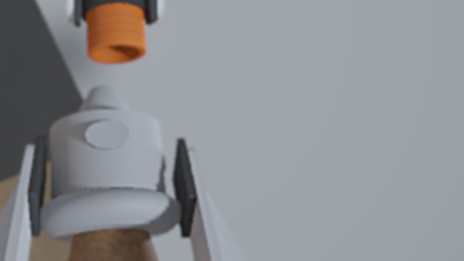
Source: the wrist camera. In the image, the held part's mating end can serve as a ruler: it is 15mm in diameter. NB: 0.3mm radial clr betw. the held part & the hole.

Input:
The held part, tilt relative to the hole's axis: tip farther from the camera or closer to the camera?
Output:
farther
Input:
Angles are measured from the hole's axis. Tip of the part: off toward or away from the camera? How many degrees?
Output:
Away, 8°
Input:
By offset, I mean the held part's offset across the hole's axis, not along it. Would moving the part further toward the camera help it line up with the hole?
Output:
No
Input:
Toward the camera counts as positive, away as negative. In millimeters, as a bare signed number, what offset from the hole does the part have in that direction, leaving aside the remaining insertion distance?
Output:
8.7
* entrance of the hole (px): (117, 54)
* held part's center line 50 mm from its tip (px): (112, 258)
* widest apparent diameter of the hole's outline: 48 px
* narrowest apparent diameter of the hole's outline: 17 px
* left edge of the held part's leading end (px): (89, 92)
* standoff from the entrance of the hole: 15.0 mm
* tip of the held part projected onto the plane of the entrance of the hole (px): (100, 45)
